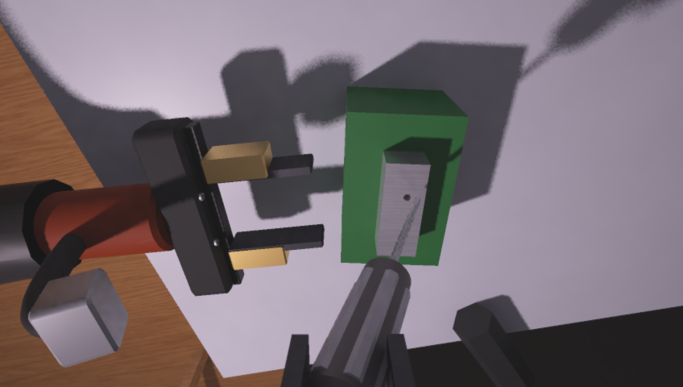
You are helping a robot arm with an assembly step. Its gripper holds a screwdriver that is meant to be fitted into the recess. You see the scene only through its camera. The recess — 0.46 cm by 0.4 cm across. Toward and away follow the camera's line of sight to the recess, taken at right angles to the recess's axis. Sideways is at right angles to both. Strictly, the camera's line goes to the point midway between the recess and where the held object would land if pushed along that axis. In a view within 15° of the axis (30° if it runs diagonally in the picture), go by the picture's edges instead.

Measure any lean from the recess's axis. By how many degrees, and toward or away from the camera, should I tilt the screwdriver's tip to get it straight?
9 degrees, toward the camera.
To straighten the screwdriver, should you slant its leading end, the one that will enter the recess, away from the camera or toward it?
toward
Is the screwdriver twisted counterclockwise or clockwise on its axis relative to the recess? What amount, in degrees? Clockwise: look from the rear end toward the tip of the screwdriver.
Can't tell exactly from this view: probably between 3° clockwise and 40° counterclockwise. I'd look again from closer, or from another side.
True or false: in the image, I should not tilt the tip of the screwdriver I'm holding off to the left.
False
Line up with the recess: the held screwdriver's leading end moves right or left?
Left
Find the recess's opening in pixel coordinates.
(407, 197)
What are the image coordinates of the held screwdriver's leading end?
(417, 199)
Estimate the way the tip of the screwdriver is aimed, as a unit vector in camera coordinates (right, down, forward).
[0.34, -0.42, 0.84]
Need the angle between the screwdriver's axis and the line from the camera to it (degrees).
29
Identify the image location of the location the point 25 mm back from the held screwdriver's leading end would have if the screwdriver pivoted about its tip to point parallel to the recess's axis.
(426, 225)
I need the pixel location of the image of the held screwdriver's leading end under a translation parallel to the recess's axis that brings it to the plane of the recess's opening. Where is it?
(415, 192)
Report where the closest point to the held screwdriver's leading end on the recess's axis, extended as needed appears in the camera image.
(409, 205)
